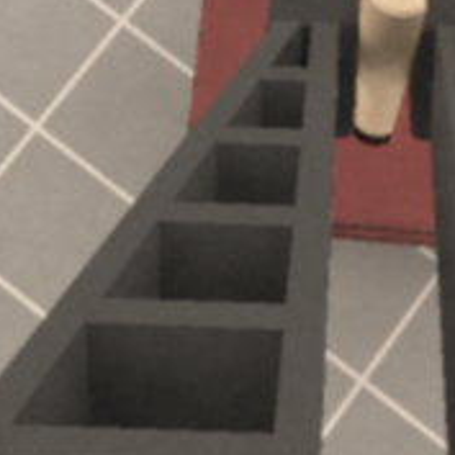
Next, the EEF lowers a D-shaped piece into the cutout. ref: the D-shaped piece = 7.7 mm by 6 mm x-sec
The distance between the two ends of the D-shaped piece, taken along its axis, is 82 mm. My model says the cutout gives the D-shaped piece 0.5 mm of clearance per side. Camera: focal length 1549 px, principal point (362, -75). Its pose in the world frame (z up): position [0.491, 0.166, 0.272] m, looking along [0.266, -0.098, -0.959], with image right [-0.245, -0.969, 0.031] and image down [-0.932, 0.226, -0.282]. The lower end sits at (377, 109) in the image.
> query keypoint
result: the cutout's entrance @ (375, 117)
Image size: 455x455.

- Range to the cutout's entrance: 24.1 cm
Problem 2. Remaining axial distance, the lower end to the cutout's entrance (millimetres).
Unclear from nearly end-on: probably 0 to 24 mm. A side view would help.
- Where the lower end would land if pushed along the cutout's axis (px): (374, 122)
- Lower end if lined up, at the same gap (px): (378, 105)
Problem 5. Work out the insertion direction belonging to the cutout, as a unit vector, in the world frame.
[0.00, 0.00, -1.00]
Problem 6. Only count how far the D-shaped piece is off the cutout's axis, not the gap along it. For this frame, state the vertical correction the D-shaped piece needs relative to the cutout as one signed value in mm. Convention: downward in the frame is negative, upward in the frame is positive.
+0.7 mm
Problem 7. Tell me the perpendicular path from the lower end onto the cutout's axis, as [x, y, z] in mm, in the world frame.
[0.7, -0.3, 0.0]
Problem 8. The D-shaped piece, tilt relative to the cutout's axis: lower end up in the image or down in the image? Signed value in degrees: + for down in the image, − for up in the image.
-1
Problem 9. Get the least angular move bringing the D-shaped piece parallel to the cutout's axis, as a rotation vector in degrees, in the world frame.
[1, 1, 0]
